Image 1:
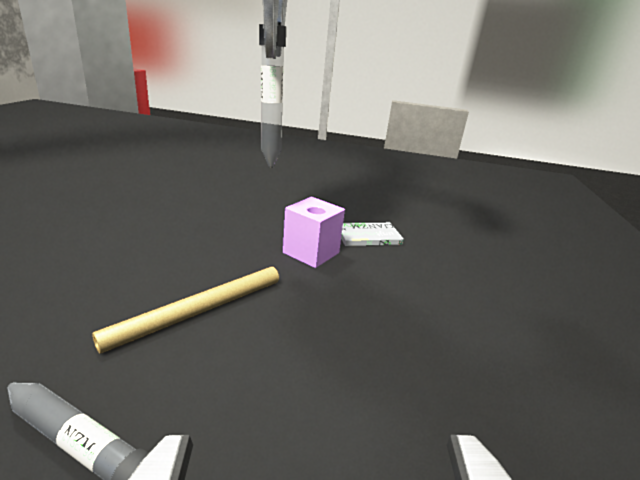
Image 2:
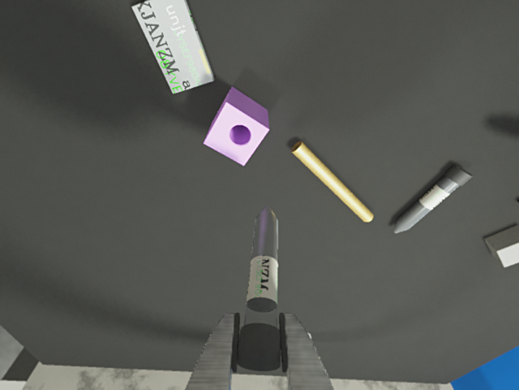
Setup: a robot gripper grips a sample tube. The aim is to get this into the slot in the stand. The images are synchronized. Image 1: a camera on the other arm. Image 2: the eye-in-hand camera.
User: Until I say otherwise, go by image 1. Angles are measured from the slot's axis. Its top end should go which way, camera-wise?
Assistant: Toward the camera.
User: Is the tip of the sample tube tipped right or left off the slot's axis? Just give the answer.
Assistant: Right
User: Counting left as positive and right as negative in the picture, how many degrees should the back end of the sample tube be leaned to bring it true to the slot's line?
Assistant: -2°
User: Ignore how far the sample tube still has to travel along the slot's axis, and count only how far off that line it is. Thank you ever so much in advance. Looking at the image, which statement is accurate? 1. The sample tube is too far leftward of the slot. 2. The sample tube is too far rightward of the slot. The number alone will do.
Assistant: 1
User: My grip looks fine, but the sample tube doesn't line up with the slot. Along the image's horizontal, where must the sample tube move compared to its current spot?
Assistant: To the right of it.
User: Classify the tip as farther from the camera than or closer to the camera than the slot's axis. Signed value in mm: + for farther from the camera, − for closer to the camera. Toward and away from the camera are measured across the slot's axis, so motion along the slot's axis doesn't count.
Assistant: -16.4
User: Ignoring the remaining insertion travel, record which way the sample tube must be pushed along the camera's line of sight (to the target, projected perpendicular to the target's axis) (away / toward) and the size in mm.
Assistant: Away, 16.4 mm
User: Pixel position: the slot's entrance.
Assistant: [316, 210]
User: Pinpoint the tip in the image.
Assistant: [271, 167]
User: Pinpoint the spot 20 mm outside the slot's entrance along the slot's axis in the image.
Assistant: [318, 187]
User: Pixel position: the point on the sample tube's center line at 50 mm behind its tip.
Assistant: [271, 95]
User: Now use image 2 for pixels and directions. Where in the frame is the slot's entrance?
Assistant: [240, 135]
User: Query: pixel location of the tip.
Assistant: [267, 207]
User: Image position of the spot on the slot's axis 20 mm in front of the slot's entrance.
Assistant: [238, 147]
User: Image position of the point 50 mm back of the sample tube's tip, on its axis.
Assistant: [263, 270]
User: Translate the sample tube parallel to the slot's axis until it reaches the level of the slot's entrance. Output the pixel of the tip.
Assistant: [265, 176]
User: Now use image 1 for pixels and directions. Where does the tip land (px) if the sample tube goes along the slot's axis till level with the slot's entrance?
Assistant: [269, 215]
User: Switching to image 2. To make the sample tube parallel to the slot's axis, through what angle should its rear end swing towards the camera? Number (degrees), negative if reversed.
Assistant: 2
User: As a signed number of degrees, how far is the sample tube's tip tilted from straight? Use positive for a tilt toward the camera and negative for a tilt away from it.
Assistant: +2°
